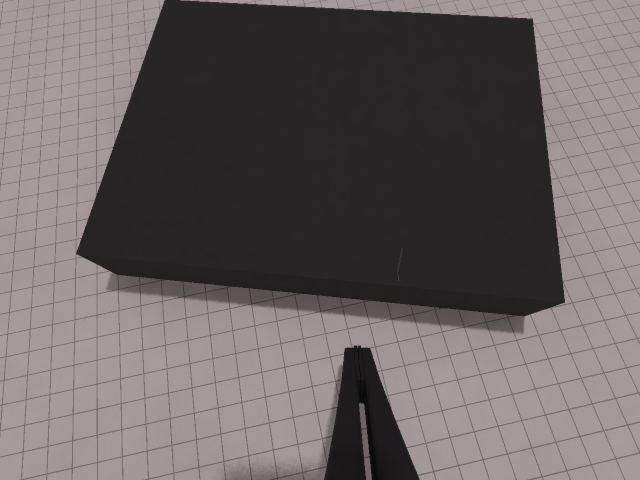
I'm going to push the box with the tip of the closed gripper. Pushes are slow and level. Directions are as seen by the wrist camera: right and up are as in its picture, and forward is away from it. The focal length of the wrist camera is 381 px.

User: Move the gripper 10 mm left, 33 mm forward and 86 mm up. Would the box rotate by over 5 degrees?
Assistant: No.

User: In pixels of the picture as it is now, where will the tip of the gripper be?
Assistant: (329, 158)

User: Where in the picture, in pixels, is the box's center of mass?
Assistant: (329, 144)

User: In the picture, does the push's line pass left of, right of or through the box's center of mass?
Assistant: Through it
